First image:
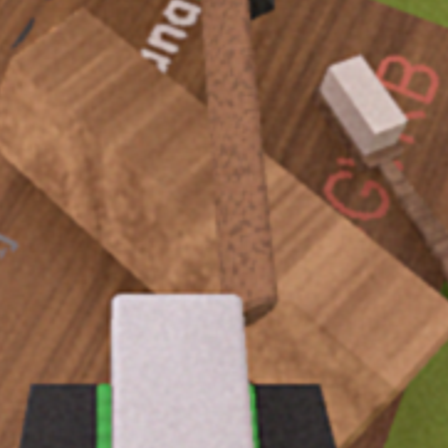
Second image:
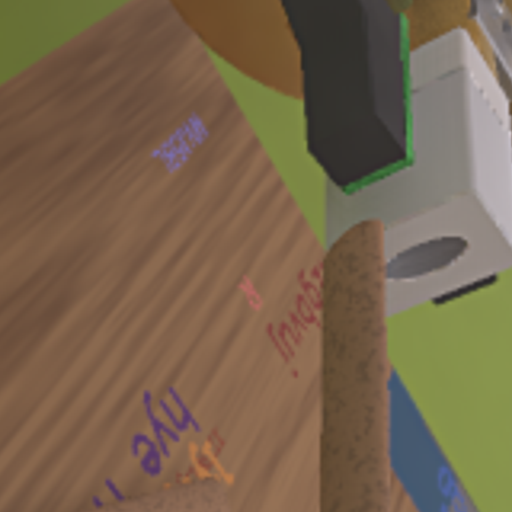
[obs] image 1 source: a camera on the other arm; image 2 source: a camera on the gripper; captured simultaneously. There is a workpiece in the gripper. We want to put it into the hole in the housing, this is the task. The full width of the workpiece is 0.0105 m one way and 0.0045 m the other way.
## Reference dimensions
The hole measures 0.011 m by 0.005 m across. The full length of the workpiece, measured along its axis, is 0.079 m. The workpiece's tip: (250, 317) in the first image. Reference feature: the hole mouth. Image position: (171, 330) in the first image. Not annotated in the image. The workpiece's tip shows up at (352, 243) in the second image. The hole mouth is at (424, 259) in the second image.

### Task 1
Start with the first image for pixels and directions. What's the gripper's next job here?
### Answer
Turn the workpiece 25 degrees clockwise, as seen from its rear end. Shift the workpiece 9.6 mm to the left and 5.2 mm toward the viewer. Then guide it straight in.
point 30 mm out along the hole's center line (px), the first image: (163, 125)
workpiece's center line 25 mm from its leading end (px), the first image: (236, 151)
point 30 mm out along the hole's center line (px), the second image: (433, 470)
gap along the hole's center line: 3.5 mm
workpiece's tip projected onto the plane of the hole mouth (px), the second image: (352, 220)
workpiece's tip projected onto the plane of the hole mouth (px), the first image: (252, 343)
